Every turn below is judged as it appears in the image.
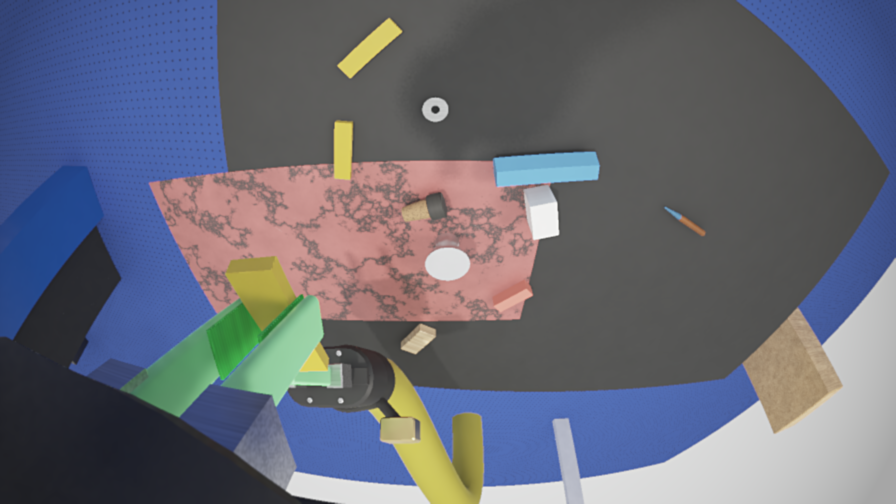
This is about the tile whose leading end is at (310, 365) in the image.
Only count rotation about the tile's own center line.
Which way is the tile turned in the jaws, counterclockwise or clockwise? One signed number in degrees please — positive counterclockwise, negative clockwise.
7
